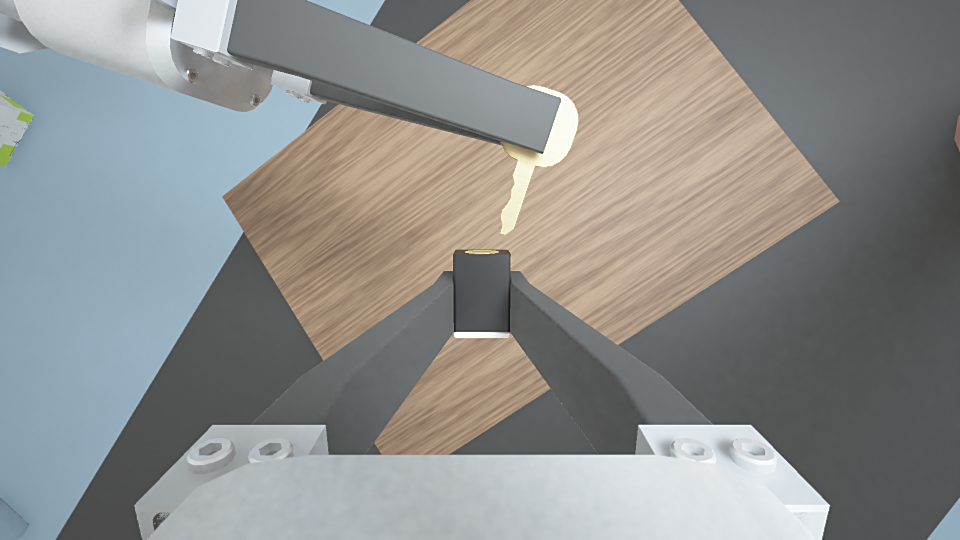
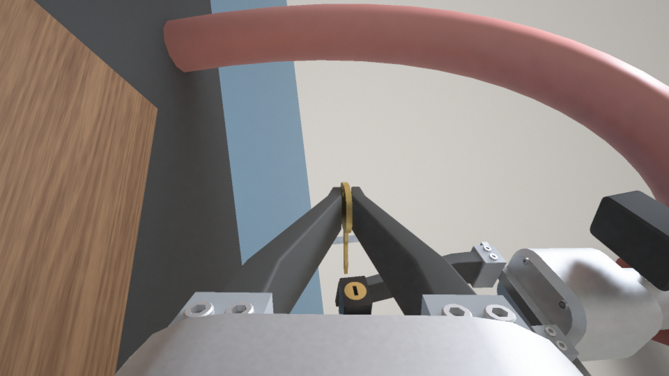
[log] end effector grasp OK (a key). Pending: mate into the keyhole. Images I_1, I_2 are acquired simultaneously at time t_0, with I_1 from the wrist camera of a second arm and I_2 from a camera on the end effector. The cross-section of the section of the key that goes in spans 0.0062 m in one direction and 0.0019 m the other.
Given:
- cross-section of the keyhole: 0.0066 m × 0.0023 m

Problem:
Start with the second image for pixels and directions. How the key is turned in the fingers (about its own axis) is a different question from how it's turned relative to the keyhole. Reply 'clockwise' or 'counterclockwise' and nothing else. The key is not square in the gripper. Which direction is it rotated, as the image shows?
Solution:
counterclockwise

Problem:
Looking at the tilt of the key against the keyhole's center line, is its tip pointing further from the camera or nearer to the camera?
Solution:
Nearer

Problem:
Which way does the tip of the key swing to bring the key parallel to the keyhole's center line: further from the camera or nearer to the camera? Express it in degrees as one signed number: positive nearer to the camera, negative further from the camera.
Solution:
-18

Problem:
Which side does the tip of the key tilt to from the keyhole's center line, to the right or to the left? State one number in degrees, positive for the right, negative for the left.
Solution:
3

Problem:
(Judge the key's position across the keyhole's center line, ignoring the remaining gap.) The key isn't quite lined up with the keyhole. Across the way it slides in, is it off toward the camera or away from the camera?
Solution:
away

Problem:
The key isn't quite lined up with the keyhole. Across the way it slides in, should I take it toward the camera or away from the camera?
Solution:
toward
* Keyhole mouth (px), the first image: (481, 251)
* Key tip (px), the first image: (502, 233)
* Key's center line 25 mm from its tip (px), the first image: (525, 166)
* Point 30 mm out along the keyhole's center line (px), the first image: (481, 165)
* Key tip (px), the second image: (345, 273)
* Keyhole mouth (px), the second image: (355, 290)
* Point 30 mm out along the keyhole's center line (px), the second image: (358, 251)
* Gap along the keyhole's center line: 6.2 mm
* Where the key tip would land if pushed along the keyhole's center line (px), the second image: (345, 280)
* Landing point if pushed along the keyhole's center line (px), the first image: (502, 250)
